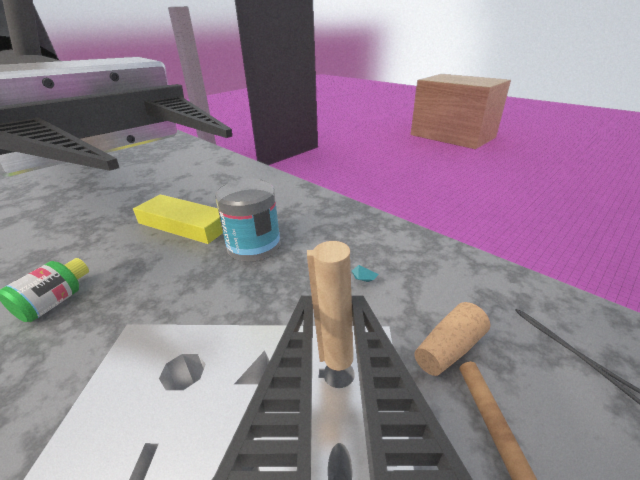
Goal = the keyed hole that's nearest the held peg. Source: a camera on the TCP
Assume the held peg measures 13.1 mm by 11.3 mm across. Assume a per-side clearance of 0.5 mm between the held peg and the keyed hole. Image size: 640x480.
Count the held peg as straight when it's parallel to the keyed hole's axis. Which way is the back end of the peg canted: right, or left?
It's canted left.
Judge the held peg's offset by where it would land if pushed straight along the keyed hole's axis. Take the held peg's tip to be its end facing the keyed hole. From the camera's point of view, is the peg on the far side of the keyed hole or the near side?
The far side
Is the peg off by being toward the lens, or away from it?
Away from the lens, 2.2 mm.
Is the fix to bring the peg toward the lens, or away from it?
Toward the lens, 2.2 mm.
